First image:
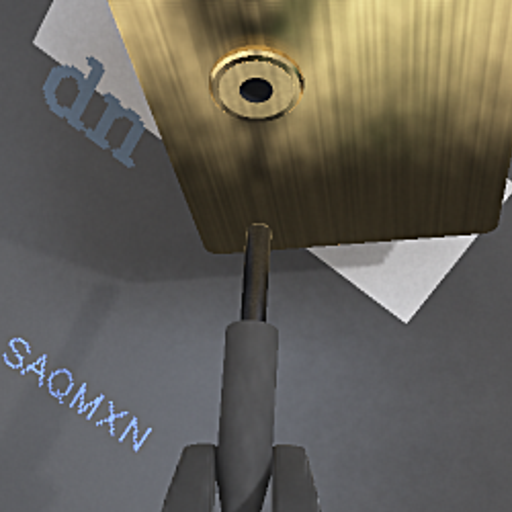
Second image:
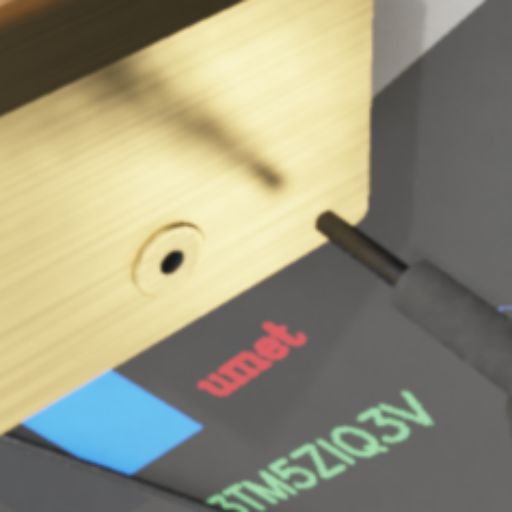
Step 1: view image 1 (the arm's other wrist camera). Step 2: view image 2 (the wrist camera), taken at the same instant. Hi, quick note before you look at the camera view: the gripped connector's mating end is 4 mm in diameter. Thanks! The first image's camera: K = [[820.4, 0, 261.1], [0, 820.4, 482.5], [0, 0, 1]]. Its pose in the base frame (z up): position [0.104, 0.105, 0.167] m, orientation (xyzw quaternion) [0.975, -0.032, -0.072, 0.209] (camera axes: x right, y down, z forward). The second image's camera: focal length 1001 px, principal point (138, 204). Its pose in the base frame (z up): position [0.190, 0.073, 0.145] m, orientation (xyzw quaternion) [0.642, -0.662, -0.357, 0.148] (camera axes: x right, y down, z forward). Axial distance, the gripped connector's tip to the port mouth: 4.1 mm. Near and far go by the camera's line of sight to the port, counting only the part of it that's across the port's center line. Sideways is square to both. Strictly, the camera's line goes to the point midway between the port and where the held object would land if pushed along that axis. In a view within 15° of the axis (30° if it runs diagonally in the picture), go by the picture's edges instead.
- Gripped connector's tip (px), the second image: (321, 218)
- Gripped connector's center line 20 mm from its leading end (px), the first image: (251, 343)
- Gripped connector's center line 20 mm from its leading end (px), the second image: (421, 292)
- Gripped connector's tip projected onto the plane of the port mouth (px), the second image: (303, 205)
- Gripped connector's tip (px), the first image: (259, 227)
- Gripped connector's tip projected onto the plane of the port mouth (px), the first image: (259, 206)

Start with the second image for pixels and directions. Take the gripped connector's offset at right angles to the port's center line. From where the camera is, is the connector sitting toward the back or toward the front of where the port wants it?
back

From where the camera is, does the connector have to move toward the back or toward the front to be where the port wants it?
front
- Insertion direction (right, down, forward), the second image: [-0.54, -0.50, 0.68]
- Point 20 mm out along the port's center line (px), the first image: (253, 219)

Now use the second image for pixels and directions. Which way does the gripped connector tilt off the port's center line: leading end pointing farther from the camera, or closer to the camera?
Closer
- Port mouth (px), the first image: (256, 90)
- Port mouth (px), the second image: (172, 262)
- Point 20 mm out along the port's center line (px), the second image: (257, 343)

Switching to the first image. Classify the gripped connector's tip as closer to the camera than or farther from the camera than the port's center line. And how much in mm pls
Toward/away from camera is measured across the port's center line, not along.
25 mm farther

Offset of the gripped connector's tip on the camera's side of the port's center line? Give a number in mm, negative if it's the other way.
-25
